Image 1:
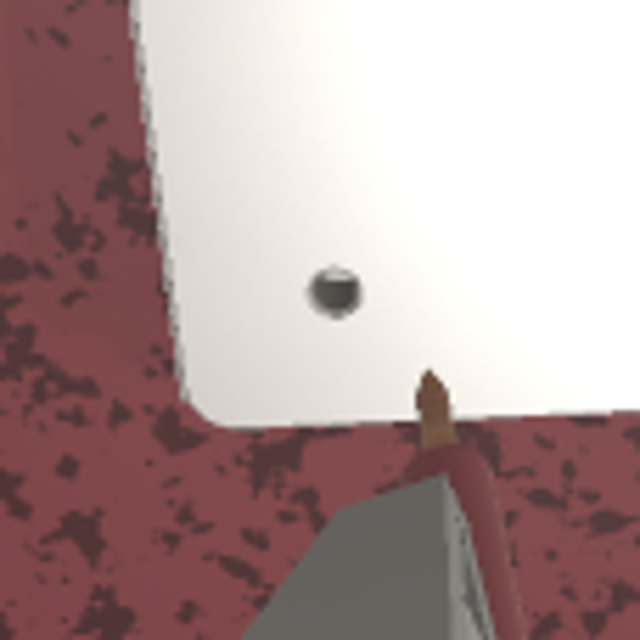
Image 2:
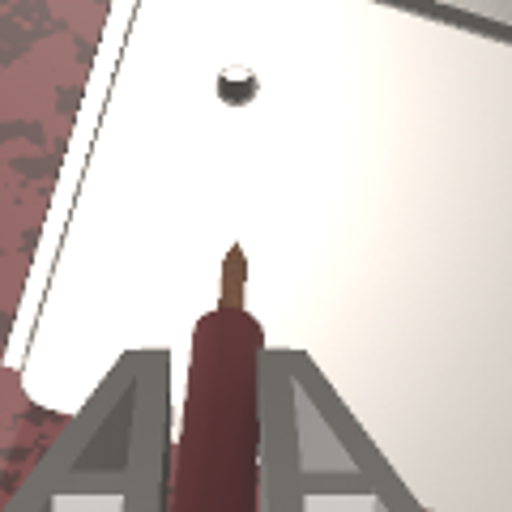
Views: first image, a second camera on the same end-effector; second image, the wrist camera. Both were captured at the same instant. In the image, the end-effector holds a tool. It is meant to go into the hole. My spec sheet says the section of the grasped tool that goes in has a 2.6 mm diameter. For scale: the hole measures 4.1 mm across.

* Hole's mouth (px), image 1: (334, 293)
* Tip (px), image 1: (427, 371)
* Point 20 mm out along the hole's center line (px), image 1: (322, 400)
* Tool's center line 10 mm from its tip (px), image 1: (438, 436)
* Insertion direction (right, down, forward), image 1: [0.00, -0.48, 0.88]
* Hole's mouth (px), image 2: (237, 86)
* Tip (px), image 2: (236, 242)
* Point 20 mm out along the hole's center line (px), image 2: (239, 161)
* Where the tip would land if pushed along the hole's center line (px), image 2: (235, 157)
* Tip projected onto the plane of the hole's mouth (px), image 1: (429, 262)
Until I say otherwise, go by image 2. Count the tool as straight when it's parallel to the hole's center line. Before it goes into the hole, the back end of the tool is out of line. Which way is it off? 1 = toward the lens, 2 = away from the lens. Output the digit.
2
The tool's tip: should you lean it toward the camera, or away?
away
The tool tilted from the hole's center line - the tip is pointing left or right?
Right
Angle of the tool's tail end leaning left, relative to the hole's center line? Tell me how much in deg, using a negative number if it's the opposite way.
+3
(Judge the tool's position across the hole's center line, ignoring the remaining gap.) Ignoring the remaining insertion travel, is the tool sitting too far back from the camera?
Yes.
